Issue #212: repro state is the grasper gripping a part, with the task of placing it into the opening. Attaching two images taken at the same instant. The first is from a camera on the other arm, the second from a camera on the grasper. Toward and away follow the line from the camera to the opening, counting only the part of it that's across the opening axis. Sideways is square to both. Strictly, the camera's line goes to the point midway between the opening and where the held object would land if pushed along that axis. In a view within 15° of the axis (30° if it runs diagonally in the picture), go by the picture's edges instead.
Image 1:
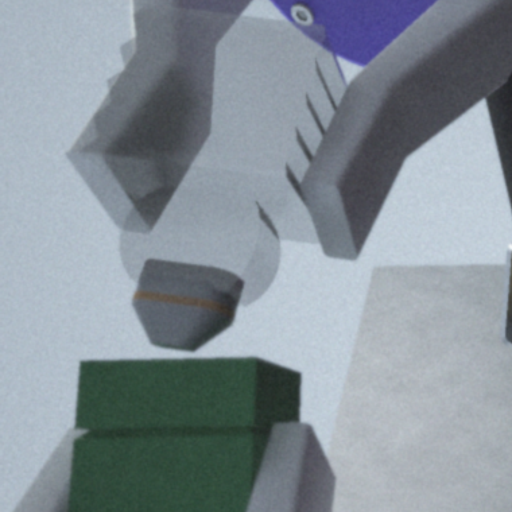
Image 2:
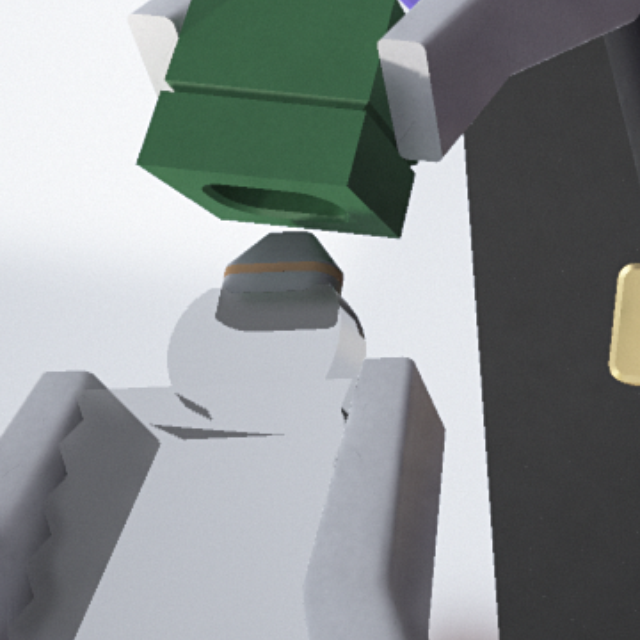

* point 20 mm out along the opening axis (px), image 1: [208, 227]
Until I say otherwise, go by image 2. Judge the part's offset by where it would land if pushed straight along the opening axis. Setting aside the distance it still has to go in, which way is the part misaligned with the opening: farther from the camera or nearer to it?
Farther
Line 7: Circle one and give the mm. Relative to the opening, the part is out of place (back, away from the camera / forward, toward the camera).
Back, away from the camera, 5 mm
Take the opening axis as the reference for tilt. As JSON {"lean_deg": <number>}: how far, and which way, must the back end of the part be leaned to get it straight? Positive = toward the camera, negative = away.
{"lean_deg": -11.6}
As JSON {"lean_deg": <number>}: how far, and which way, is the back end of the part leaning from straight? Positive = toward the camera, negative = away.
{"lean_deg": 11.6}
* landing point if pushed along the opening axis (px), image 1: [171, 360]
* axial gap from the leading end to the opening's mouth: 2 mm
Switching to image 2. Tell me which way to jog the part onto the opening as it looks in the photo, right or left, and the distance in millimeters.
Left, 2 millimeters
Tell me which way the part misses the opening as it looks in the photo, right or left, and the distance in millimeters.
Right, 2 millimeters
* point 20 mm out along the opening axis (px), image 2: [228, 381]
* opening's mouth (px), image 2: [278, 204]
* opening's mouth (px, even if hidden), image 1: [200, 366]
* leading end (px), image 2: [292, 236]
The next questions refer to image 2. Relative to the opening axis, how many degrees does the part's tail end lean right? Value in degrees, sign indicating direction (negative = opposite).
3.7
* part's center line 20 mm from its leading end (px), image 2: [262, 401]
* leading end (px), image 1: [172, 347]
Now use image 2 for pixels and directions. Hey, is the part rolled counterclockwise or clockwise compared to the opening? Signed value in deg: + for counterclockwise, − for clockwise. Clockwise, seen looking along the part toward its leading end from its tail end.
0.0
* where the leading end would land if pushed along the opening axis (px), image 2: [296, 222]
